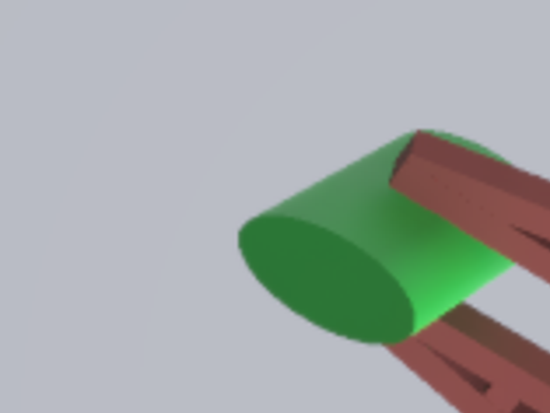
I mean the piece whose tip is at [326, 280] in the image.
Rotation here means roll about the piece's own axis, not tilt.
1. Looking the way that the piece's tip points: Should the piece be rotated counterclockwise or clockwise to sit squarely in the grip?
Counterclockwise

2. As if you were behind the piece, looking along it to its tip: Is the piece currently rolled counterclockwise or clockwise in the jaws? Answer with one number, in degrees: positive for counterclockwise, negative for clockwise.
-13

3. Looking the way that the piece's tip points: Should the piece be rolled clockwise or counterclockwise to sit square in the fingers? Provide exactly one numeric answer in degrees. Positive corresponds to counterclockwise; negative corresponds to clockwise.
13
